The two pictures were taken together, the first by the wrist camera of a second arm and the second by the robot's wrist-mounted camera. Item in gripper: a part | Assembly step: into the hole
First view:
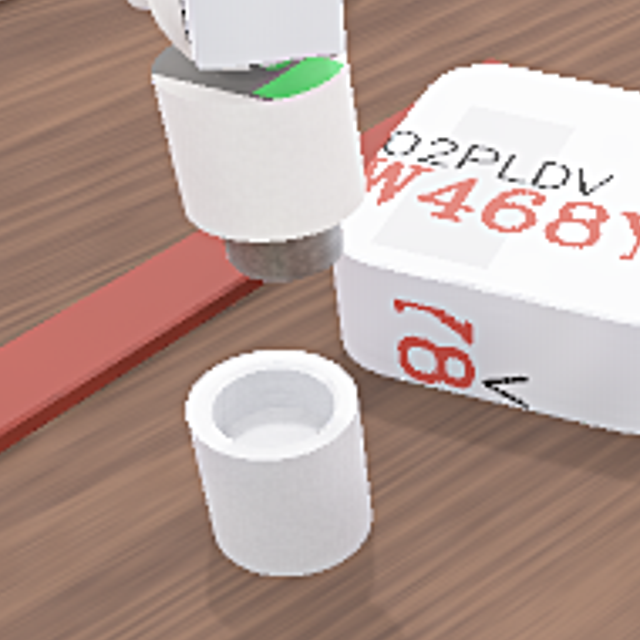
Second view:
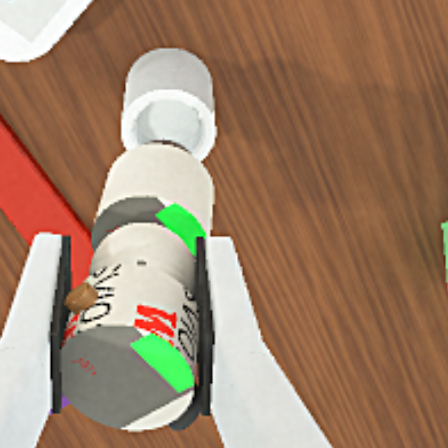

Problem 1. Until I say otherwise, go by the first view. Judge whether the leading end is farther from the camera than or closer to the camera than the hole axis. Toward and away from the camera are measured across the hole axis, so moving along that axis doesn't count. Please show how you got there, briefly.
The first view: leading end at (287, 252), hole at (272, 403)
The second view: leading end at (164, 167), hole at (168, 131)
Let g be the gap along the axis, d the offset away from the first view's camera, and s the offset to the right in the first view
s ≈ 4.6 mm
In the first view it looks 16.8 mm out along the axis: 0.77 g + 0.64 d - 0.01 s = 16.8
In the second view it looks -0.6 mm across the axis (right is positive): -0.99 d + 0.13 s = -0.6
Solving: g = 20.9 mm, d = 1.2 mm
Answer: farther
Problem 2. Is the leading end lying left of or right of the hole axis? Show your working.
Leading end at (287, 252), hole at (272, 403)
Gap along the axis ≈ 20.9 mm
Pushed straight in, it lands at (308, 392)
Its miss has a component of 37.1 px right
Scale that way ≈ 8.13 px/mm
Offset = 37.1 / 8.13 = 4.6 mm
Answer: right
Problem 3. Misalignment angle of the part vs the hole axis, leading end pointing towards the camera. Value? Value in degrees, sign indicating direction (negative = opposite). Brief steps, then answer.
Leading end at (287, 252)
20 mm back along its center line: (254, 84)
If it were straight, that would be at (262, 92)
The difference has a component of 9.1 px farther from the camera
At about 4.91 px/mm, that's 9.1 / 4.91 = 1.9 mm
Its rear end leans asin(1.9 / 20) = 5° that way, so its leading end points closer to the camera
Answer: 5
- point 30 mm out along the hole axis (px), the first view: (235, 193)
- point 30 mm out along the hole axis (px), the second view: (166, 217)
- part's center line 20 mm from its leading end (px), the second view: (151, 235)
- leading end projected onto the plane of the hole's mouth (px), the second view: (165, 112)
